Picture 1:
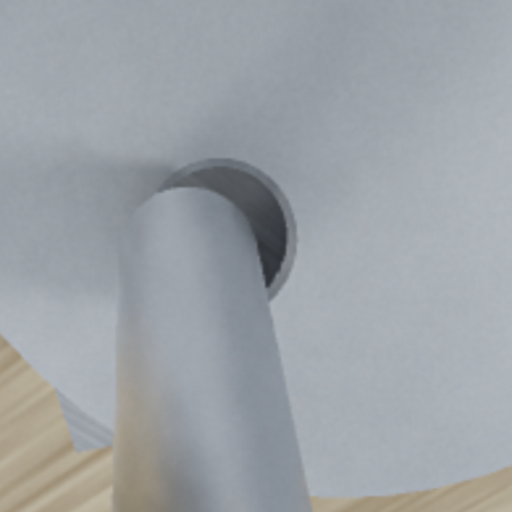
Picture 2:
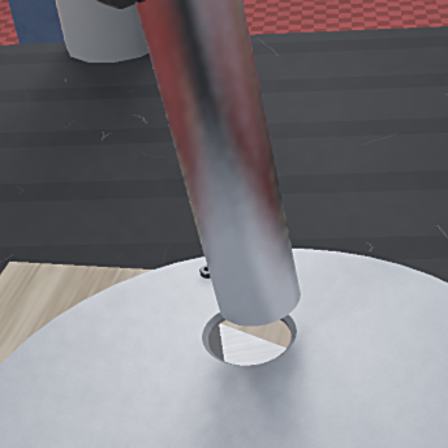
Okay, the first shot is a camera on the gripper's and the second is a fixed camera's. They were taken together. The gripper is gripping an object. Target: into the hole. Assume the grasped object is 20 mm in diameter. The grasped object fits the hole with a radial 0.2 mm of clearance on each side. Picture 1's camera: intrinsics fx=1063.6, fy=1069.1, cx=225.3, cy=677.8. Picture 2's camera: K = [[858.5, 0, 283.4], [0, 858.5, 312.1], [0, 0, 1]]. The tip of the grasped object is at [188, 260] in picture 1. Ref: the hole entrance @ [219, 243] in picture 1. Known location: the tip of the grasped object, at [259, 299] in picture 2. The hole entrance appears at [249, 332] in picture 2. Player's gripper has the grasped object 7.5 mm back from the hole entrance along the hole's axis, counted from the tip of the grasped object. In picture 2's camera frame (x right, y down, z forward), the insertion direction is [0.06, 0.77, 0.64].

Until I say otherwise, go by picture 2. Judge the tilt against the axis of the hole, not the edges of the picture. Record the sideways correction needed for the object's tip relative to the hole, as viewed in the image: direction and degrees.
Left, 6.1°
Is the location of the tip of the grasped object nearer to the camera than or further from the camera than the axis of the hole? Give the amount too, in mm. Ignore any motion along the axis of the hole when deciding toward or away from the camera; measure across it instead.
further, 3.0 mm
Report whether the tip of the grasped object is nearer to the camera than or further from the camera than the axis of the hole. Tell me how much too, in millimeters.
further, 3.0 mm
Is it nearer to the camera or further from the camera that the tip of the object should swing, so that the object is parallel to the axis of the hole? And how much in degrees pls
further, 2.4 deg
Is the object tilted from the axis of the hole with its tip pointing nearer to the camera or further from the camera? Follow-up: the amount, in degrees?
nearer, 2.4 deg
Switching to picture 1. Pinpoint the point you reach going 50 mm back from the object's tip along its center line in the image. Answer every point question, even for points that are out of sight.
[205, 449]
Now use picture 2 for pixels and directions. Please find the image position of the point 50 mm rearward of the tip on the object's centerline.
[214, 108]
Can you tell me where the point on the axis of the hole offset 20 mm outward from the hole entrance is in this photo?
[241, 267]
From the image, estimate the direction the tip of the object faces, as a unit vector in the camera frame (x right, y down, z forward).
[0.17, 0.78, 0.61]
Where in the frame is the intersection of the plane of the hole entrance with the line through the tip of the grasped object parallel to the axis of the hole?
[262, 323]
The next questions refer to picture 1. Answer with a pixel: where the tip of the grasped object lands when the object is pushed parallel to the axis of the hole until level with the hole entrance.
[189, 244]
